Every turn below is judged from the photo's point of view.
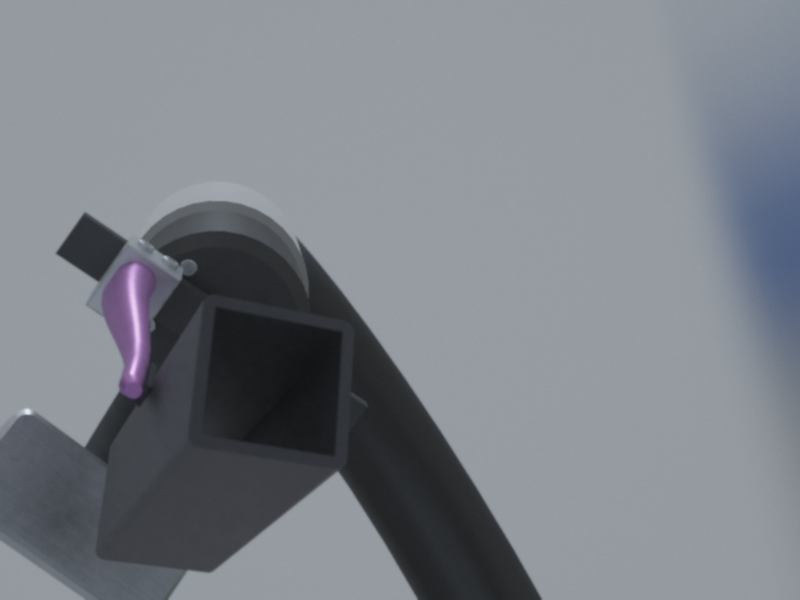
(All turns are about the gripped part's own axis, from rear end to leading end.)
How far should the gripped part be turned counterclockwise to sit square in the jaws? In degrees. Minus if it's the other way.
-22
